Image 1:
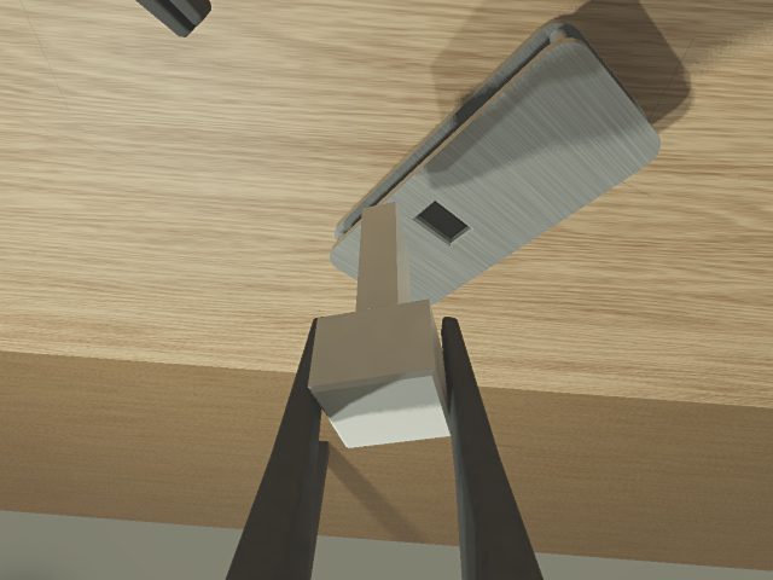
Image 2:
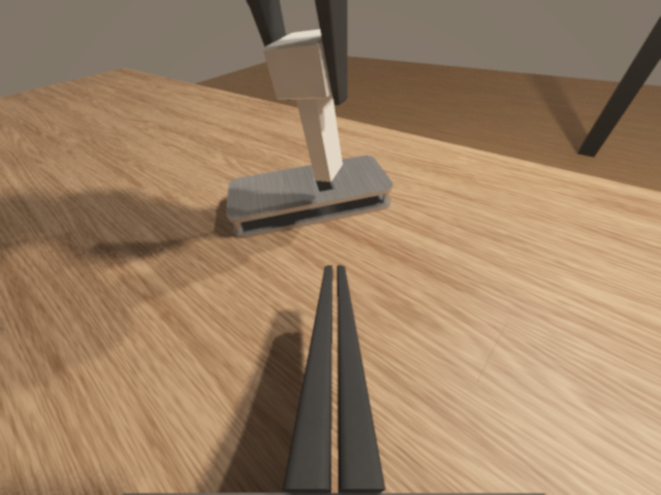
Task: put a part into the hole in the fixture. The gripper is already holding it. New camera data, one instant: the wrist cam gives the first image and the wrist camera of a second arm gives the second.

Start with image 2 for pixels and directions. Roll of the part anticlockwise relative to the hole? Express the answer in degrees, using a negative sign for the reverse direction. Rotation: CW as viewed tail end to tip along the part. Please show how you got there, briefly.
Across its tip, its midline runs from [322, 172] to [336, 173]
Matched to the hole, that would run from [321, 174] to [336, 170]
So it's rolled about 36° clockwise
=> -36
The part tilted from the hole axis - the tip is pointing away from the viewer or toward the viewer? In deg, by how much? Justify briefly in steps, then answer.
If it were straight, the part would be seen about 60° from end-on
It's seen about 59° from end-on
Its tail end leans 60 - 59 = 1° toward the viewer, so its tip points away from the viewer
=> Away, 1 degree
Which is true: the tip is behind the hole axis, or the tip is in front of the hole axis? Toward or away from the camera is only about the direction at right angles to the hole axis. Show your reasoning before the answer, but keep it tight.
Image 2: tip at [329, 172], hole at [323, 183]
Image 1: tip at [386, 228], hole at [443, 224]
Let g be the gap along the axis, d the offset away from image 2's camera, and s the offset to the right in image 2
s ≈ 4.8 mm
In image 2 it looks 6.4 mm out along the axis: 0.85 g + 0.53 d - 0.01 s = 6.4
In image 1 it looks -19.7 mm across the axis (right is positive): 0.56 d - 0.83 s = -19.7
Solving: g = 25.1 mm, d = -28.1 mm
=> In front
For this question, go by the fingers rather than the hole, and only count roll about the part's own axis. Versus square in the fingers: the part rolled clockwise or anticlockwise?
Anticlockwise
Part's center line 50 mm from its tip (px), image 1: [386, 340]
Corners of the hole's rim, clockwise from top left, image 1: [415, 219], [435, 202], [471, 229], [450, 244]
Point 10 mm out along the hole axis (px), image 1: [443, 240]
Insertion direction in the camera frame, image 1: [0.06, -0.75, 0.66]
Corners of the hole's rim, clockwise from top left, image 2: [314, 177], [327, 175], [333, 188], [319, 191]
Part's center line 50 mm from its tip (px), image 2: [313, 89]
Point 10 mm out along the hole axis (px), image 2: [322, 171]
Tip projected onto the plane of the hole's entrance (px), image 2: [331, 203]
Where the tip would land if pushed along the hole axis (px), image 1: [390, 185]
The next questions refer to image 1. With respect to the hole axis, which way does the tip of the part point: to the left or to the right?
Left
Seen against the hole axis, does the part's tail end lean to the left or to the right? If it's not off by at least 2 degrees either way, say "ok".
Right
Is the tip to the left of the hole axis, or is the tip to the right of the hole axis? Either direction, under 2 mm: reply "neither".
Left
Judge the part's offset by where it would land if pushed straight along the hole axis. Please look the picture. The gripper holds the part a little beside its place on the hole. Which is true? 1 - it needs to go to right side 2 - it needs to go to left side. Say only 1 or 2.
1
